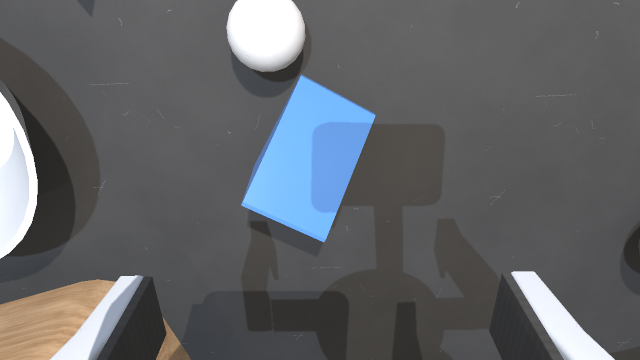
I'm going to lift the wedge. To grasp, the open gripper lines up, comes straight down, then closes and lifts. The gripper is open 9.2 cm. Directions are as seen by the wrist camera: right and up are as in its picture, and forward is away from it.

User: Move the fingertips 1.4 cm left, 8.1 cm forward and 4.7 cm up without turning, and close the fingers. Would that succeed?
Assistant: No.

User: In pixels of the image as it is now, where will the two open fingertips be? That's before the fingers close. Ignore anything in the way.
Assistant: [195, 154] and [392, 151]
